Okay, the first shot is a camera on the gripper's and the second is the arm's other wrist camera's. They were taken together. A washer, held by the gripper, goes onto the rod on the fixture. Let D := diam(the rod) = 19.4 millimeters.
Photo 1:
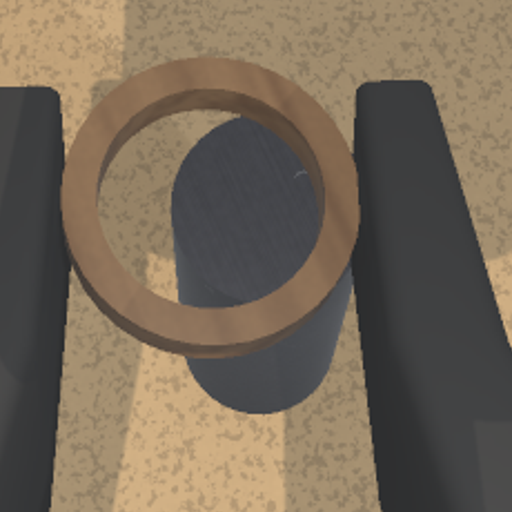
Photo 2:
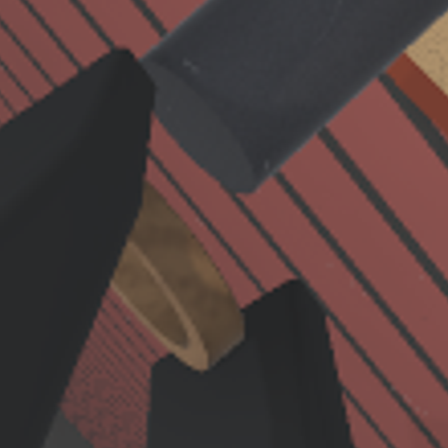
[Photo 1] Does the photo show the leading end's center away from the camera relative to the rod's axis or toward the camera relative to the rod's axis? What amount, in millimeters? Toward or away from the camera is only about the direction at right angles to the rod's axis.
toward, 4.6 mm

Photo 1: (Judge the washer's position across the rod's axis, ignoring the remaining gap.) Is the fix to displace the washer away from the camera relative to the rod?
Yes
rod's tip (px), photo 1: (270, 206)
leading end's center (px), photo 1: (207, 213)
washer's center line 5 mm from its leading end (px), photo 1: (211, 195)
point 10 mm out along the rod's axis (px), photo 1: (273, 172)
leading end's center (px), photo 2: (165, 243)
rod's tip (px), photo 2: (193, 128)
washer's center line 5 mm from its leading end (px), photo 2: (129, 272)
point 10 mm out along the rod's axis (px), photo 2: (127, 187)
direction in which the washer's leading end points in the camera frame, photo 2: [0.76, -0.60, 0.27]
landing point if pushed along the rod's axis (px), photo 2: (241, 173)
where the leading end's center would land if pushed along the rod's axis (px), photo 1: (208, 249)
